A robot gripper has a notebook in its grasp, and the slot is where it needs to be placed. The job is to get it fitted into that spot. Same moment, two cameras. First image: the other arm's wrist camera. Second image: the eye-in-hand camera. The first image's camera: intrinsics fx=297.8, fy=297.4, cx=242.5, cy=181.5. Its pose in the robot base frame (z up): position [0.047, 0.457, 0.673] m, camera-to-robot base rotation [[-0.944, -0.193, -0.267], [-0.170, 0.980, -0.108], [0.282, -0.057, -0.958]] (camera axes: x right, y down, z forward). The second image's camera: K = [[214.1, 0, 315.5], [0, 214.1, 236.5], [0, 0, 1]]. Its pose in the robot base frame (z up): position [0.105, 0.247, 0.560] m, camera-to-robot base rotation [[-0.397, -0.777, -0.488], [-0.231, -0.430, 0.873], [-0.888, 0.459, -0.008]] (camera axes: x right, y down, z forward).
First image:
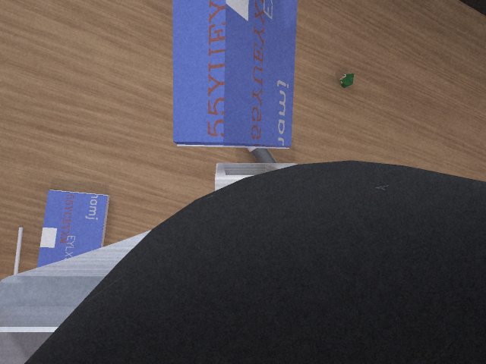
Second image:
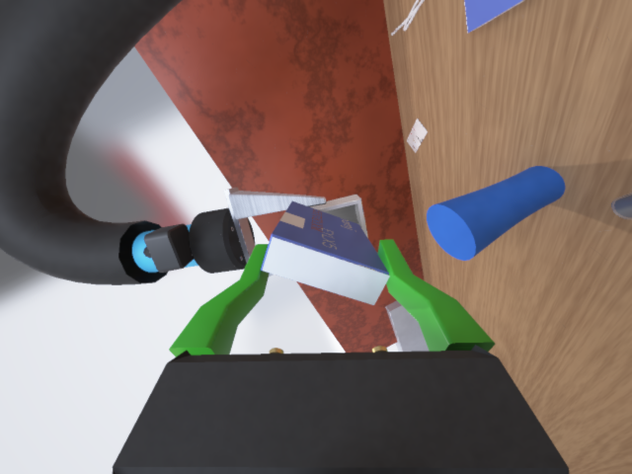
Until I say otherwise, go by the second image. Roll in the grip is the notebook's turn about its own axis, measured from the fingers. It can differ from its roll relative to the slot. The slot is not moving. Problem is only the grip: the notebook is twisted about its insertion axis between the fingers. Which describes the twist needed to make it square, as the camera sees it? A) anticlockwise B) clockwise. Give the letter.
A

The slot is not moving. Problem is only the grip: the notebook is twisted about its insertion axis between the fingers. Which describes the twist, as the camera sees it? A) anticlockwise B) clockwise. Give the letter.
B

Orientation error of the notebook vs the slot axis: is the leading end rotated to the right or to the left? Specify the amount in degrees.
left, 0.7°

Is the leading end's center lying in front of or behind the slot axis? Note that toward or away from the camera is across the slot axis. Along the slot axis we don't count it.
in front

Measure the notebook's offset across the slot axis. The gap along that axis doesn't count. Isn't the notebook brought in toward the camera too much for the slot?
Yes

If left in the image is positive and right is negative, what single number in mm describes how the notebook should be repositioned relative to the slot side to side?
-4 mm

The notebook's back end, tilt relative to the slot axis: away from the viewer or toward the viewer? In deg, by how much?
away, 0.8°

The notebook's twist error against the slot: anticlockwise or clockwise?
The twist error is clockwise.

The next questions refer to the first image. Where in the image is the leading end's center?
(242, 147)

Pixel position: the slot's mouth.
(250, 167)

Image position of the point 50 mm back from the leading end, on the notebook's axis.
(245, 30)

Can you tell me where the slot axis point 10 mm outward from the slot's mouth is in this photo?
(250, 146)

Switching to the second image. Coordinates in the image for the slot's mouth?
(325, 223)

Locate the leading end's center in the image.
(322, 223)

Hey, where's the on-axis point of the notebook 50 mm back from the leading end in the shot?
(323, 242)

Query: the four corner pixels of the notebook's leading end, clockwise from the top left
(292, 201), (357, 224), (349, 243), (286, 221)

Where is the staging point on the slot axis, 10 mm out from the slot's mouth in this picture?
(326, 226)

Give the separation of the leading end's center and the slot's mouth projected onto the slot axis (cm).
0.9 cm

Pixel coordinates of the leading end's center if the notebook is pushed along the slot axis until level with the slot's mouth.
(322, 220)

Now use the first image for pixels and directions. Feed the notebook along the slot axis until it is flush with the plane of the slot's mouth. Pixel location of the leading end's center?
(242, 168)

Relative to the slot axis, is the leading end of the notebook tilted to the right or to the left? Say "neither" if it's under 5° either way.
neither
